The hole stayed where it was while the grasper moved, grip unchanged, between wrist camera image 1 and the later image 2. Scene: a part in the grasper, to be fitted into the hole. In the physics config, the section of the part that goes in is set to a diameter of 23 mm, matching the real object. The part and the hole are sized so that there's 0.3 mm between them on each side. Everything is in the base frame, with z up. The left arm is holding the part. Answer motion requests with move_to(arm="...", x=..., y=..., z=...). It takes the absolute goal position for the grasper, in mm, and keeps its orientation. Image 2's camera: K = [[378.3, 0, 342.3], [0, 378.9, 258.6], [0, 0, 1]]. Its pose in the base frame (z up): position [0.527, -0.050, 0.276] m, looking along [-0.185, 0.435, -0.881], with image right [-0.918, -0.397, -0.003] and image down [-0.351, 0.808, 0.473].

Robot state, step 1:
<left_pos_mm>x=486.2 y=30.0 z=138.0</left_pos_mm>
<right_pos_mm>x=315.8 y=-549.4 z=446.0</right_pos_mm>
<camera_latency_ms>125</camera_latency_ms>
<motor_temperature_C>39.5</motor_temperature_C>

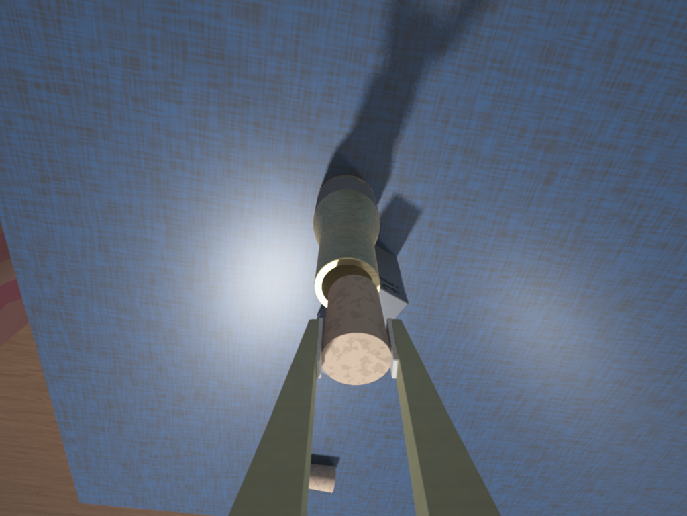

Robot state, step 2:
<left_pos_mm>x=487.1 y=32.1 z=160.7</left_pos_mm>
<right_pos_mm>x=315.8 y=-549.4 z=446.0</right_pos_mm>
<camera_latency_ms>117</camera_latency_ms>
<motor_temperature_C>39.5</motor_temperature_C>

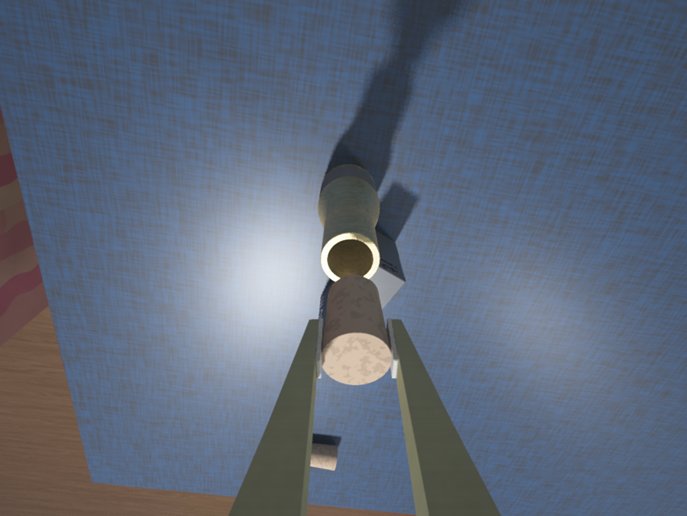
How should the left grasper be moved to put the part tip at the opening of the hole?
move_to(arm="left", x=488.4, y=31.8, z=129.5)
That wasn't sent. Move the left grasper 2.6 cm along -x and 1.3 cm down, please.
move_to(arm="left", x=461.1, y=32.1, z=147.7)
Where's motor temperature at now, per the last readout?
39.5 C
